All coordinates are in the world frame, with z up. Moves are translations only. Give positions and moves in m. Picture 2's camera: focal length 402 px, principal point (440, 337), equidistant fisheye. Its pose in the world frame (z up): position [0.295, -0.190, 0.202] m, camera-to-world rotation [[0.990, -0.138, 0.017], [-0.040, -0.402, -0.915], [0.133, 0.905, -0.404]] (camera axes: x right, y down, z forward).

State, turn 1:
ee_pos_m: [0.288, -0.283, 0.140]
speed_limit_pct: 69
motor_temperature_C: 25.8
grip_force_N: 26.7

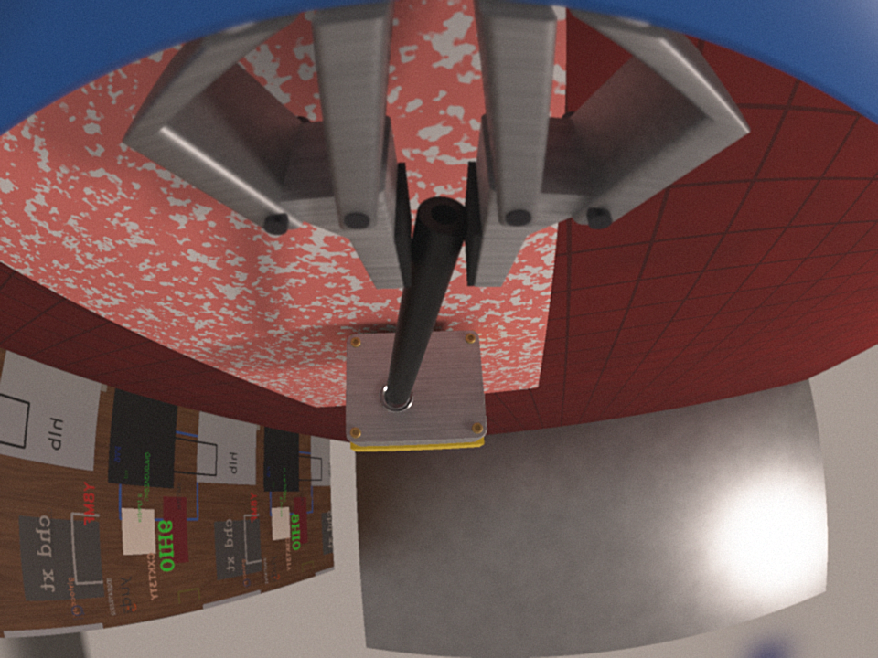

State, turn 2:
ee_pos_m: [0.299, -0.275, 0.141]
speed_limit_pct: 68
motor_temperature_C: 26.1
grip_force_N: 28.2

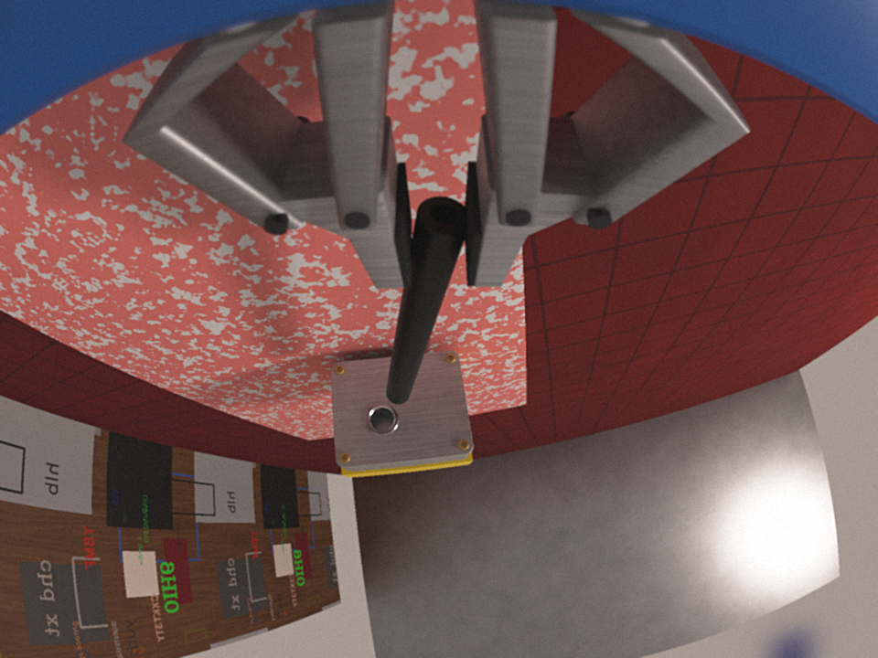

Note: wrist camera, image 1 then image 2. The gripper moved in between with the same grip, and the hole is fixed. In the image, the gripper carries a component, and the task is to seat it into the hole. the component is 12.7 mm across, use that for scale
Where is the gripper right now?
[0.299, -0.275, 0.141]
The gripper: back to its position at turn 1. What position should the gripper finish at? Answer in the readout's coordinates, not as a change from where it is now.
[0.288, -0.283, 0.140]
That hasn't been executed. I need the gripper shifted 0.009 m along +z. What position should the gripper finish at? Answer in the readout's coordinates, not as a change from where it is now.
[0.299, -0.275, 0.150]
